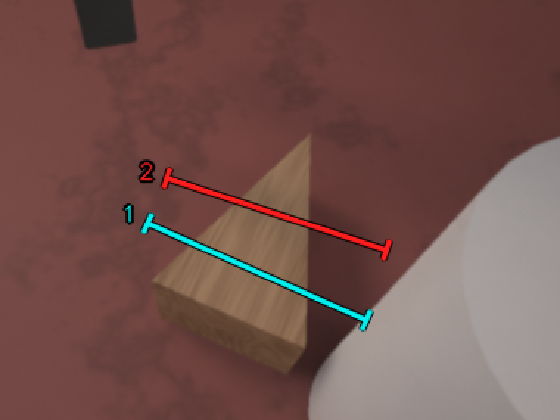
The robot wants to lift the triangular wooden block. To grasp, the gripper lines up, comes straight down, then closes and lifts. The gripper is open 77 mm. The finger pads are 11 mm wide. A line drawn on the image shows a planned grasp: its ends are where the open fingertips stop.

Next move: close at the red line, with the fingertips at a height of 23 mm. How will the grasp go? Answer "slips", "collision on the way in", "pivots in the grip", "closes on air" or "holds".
holds
